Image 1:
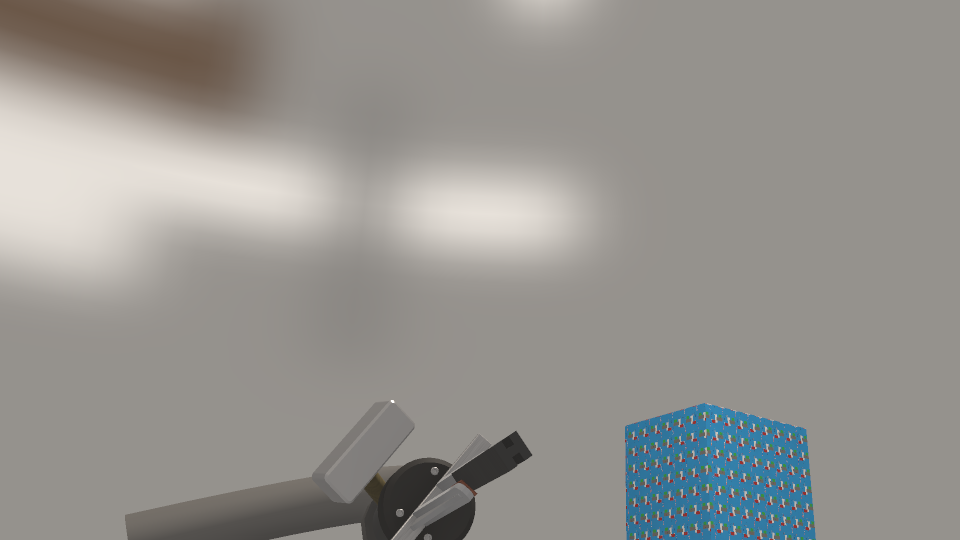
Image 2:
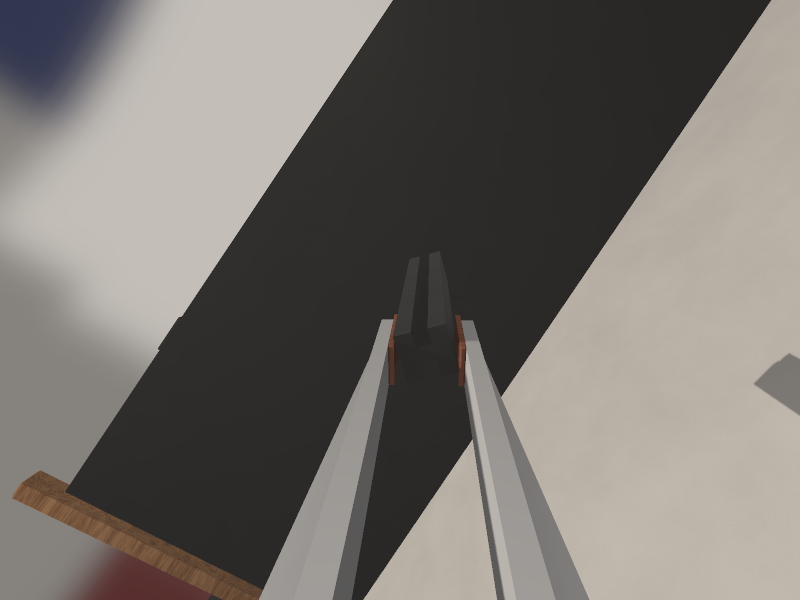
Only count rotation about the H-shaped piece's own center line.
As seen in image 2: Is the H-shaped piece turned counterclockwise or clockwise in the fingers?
counterclockwise
